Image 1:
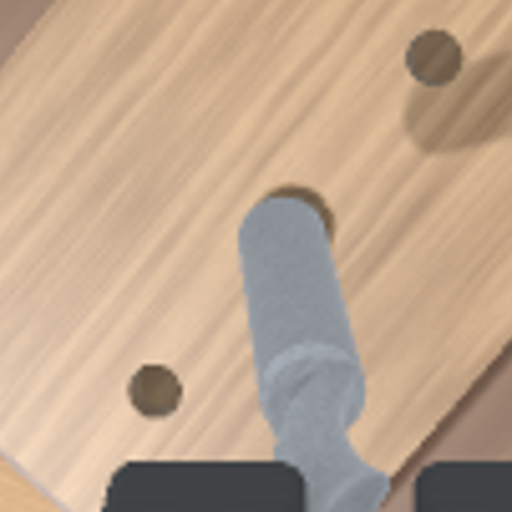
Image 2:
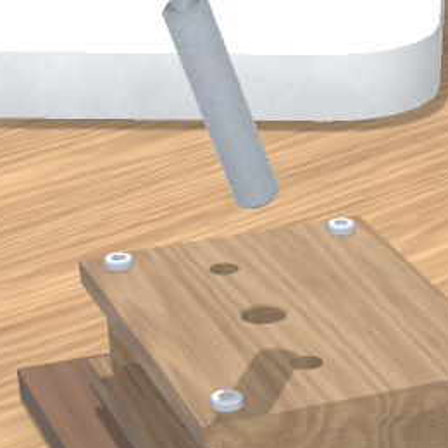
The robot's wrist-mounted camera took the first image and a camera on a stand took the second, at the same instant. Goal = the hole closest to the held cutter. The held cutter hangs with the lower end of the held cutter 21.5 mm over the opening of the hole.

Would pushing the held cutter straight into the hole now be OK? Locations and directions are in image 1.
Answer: Not yet. Swing the held cutter's back end 15° left and 10° up in the image, pivoting on its leading end. Shift the held cutter 3.4 mm left and 2.4 mm down in the image. Then slide it straight in.
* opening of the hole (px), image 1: (292, 227)
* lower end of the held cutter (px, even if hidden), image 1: (281, 236)
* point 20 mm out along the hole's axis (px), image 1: (244, 261)
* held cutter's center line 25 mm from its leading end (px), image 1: (303, 347)
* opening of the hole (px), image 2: (263, 313)
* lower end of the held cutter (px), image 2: (259, 198)
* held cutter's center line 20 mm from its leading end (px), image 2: (215, 86)
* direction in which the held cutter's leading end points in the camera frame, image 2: [0.24, 0.75, 0.61]
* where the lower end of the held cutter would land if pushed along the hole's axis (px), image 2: (265, 324)
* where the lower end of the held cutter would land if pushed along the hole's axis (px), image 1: (329, 201)
